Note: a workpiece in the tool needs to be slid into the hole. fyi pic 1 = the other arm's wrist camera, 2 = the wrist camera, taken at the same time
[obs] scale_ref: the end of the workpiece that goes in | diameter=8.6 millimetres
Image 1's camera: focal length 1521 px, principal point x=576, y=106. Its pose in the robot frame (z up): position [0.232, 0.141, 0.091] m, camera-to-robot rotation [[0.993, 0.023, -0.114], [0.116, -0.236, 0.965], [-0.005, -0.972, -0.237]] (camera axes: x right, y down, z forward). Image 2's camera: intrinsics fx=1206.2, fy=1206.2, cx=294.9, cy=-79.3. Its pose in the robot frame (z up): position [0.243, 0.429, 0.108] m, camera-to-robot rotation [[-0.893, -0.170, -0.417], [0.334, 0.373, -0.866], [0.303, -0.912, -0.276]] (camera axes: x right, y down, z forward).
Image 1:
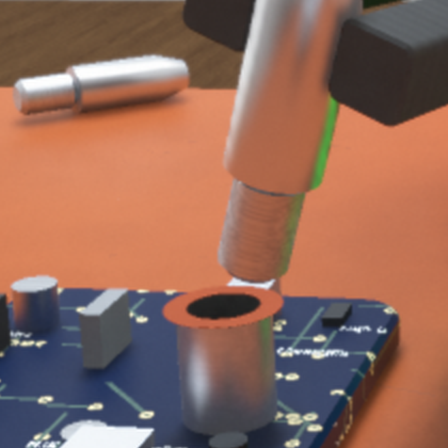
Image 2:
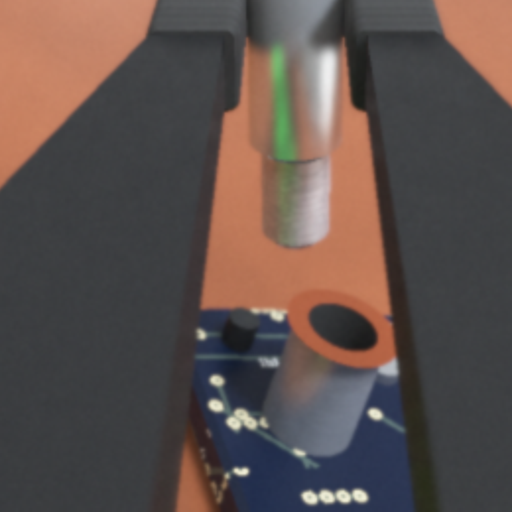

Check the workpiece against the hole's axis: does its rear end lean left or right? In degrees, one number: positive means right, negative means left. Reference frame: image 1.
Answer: 13
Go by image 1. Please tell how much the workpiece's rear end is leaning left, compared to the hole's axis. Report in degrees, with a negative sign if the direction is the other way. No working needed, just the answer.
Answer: -13
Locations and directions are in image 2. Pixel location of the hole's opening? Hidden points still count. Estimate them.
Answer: x=343, y=327
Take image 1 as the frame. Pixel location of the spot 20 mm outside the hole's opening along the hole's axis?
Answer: x=214, y=155
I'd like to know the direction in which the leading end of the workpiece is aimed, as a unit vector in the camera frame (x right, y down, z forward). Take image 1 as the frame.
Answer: [-0.27, 0.89, 0.36]
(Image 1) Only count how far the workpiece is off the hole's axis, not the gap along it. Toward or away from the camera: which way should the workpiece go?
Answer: Away from the camera
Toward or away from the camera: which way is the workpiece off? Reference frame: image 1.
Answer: Toward the camera
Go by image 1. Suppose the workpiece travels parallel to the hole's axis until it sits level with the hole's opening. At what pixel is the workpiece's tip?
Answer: x=254, y=330
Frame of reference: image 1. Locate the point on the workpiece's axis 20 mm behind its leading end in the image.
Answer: x=283, y=124
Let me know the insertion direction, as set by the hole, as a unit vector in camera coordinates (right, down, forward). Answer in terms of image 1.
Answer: [0.00, 0.97, 0.24]
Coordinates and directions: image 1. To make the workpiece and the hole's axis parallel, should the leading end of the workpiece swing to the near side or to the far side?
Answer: Near side
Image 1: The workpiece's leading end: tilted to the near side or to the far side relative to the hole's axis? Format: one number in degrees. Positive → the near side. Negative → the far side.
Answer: -12
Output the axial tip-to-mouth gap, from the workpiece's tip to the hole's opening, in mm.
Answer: 7.8
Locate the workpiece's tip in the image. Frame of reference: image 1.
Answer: x=251, y=270
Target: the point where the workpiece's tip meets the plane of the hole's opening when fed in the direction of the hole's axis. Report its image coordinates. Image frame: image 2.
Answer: x=277, y=286
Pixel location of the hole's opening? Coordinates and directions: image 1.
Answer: x=223, y=306
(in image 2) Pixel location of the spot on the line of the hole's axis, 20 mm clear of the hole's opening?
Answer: x=394, y=193
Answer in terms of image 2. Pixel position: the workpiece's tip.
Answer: x=295, y=236
